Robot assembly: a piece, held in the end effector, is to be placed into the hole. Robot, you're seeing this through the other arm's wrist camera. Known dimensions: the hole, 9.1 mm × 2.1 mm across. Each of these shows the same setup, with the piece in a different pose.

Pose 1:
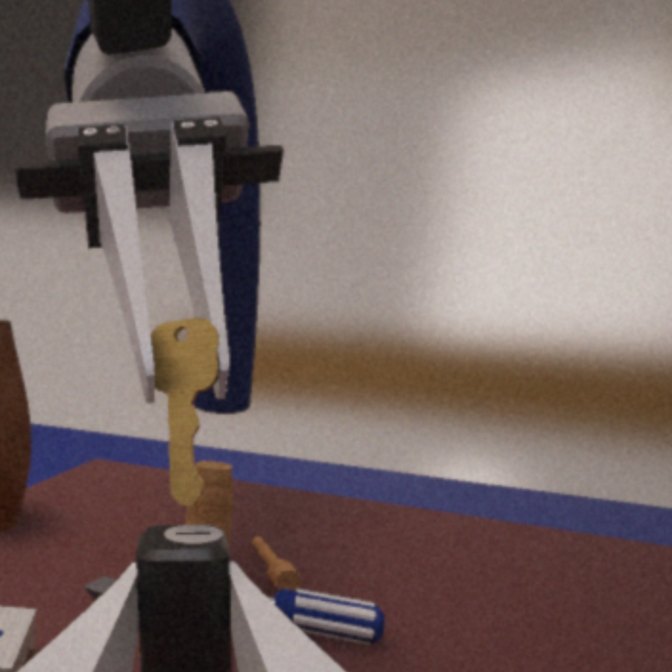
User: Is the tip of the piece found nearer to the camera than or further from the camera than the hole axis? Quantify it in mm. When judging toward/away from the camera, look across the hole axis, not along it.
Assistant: nearer, 0.8 mm
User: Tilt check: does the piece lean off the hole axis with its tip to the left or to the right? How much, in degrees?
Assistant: right, 0.2°
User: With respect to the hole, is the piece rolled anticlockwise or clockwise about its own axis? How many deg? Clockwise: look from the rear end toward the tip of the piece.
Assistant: clockwise, 19.9°
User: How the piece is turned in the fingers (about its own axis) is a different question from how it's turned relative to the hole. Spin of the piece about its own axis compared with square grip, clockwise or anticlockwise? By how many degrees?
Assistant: clockwise, 26.1°
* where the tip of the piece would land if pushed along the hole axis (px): x=189, y=534

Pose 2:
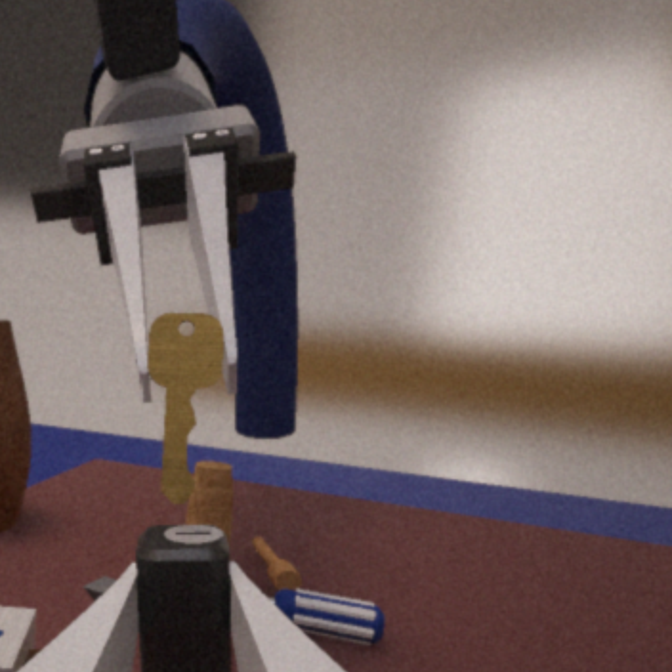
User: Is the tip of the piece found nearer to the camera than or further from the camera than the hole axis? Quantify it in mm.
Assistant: nearer, 1.5 mm
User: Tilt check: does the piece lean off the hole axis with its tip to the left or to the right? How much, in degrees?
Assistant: left, 4.4°
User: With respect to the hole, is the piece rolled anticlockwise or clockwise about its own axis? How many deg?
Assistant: anticlockwise, 2.2°
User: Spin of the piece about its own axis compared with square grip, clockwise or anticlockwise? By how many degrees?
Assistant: anticlockwise, 1.0°
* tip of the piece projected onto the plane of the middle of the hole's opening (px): x=179, y=535

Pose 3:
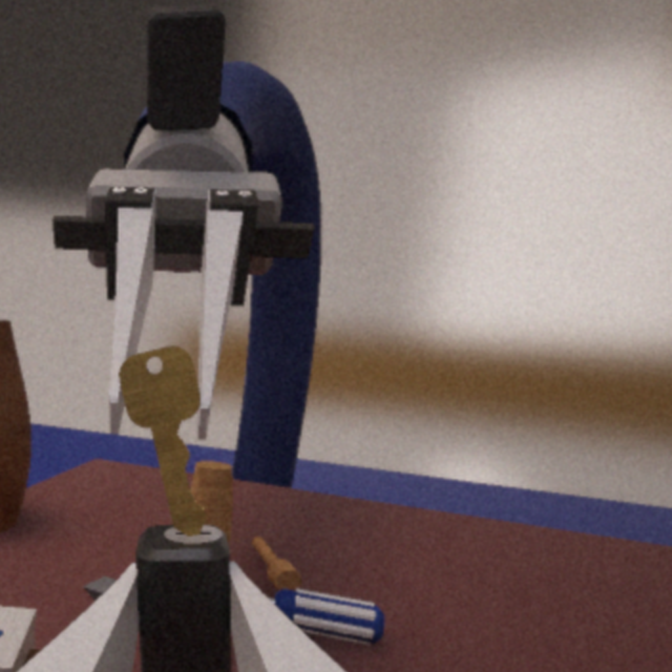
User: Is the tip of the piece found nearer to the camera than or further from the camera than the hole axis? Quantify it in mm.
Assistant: nearer, 2.1 mm
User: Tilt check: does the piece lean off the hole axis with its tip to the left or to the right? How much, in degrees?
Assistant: right, 11.0°
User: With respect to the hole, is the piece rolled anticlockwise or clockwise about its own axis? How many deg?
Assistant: 0.0°
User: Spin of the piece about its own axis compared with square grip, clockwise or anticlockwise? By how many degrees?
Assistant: clockwise, 0.1°
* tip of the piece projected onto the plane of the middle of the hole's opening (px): x=193, y=536

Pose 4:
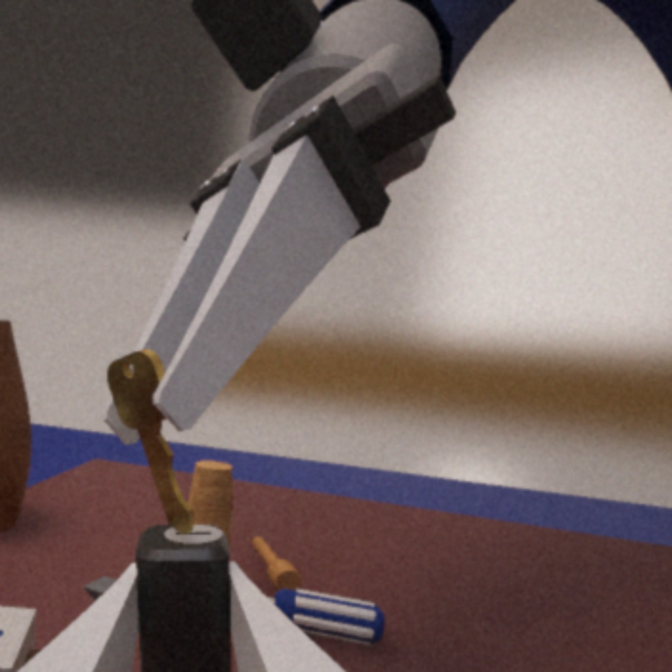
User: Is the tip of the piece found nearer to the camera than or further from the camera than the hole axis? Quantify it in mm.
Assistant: nearer, 0.9 mm
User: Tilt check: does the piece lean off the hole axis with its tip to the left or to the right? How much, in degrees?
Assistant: right, 16.3°
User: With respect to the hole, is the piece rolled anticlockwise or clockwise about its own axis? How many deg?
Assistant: clockwise, 42.1°
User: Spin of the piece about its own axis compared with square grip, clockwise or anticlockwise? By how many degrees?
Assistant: 0.0°
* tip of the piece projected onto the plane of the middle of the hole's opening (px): x=186, y=534
